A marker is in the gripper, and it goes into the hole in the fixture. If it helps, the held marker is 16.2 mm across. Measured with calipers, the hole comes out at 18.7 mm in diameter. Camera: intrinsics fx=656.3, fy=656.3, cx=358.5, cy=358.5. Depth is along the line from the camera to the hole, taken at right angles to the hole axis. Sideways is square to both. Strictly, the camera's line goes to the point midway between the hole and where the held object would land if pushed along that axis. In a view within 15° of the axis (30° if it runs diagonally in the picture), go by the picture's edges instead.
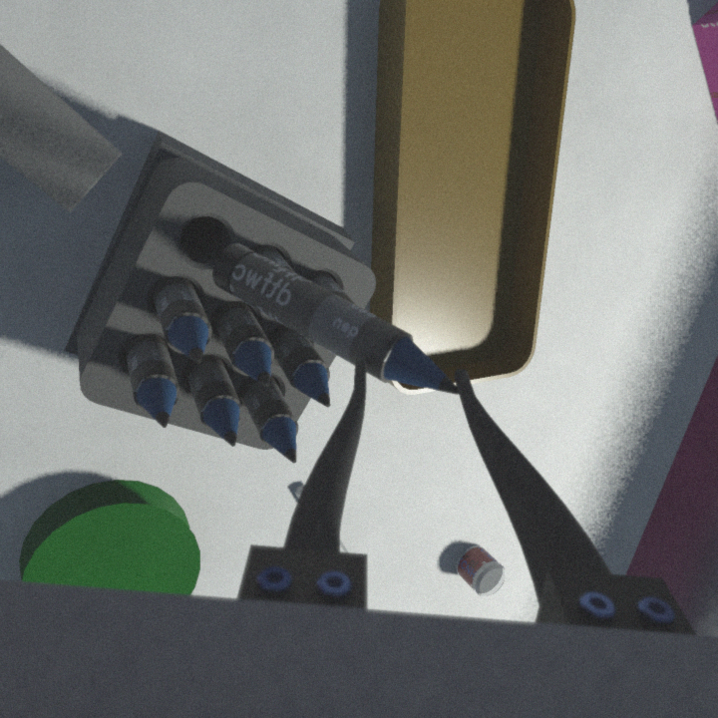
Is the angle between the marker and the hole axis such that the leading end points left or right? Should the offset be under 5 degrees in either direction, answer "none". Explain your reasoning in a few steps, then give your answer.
Leading end at x=228, y=265
50 mm back along its center line: x=345, y=329
If it were straight, that would be at x=266, y=328
The difference has a component of 70.9 px right
At about 3.46 px/mm, that's 70.9 / 3.46 = 20.5 mm
Its rear end leans asin(20.5 / 50) = 24° that way, so its leading end points left
Answer: Left
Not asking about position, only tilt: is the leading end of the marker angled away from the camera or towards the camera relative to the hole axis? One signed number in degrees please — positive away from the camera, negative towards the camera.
-24
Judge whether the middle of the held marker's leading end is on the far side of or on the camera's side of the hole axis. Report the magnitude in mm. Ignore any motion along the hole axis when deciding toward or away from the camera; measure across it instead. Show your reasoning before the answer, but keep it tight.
Leading end at x=228, y=265, hole at x=206, y=241
Gap along the axis ≈ 33.5 mm
Pushed straight in, it lands at x=209, y=234
Its miss has a component of 4.9 px towards the camera
Scale that way ≈ 2.58 px/mm
Offset = 4.9 / 2.58 = 1.9 mm
Answer: 1.9 mm to the camera's side
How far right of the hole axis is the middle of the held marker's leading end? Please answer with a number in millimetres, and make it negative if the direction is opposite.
2.6
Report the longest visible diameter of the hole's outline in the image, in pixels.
50
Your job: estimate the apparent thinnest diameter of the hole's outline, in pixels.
47
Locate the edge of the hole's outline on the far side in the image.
x=218, y=262
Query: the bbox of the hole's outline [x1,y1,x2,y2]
[181, 217, 230, 265]
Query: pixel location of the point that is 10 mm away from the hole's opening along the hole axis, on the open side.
x=211, y=250
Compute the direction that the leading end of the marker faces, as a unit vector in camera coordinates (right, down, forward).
[-0.79, -0.45, 0.41]
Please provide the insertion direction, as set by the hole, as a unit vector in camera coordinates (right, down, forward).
[-0.37, -0.46, 0.81]
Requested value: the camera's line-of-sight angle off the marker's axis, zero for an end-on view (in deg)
52
